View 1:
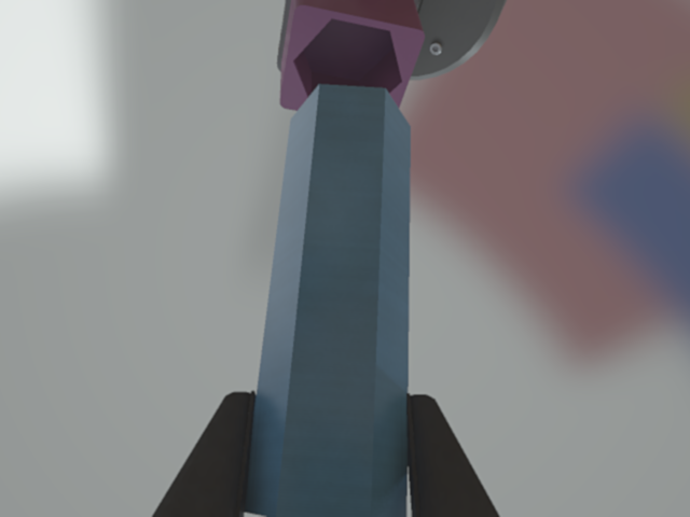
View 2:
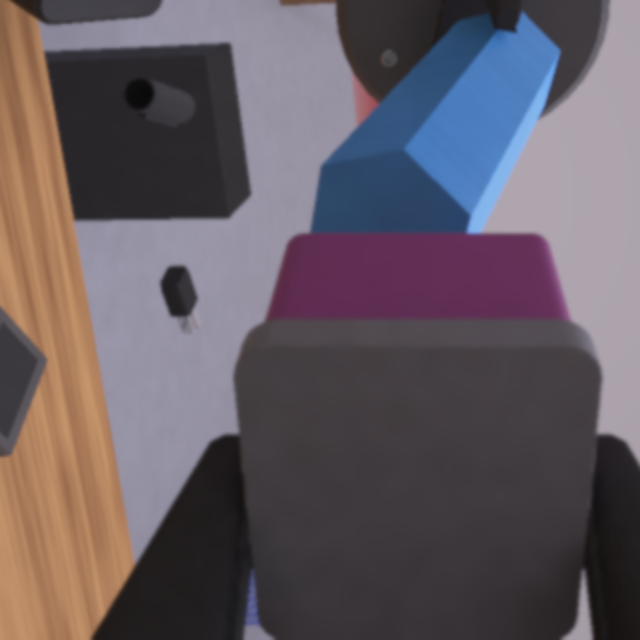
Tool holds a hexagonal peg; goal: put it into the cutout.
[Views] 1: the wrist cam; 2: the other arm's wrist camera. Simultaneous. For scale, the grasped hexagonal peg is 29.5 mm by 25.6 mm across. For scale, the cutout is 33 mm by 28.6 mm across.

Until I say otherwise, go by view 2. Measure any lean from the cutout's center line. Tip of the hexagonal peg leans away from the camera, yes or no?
Yes
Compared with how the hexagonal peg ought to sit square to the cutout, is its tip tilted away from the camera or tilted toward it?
Away from the camera
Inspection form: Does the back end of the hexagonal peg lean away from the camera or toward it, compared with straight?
The back end leans 3° toward the camera.
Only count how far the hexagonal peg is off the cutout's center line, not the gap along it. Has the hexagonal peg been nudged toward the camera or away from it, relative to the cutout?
Toward it
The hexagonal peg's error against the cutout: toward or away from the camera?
Toward
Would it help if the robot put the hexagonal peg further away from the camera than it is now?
Yes
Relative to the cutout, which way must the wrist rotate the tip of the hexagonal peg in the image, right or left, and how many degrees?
Right, 17 degrees
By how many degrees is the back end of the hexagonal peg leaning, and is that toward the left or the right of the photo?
17°, toward the right.
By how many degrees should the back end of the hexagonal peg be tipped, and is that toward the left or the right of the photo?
17°, toward the left.
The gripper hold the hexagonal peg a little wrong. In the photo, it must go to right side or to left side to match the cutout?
Right side
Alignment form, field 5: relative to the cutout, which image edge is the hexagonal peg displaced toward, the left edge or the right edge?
Left edge
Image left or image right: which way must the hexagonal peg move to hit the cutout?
Image right
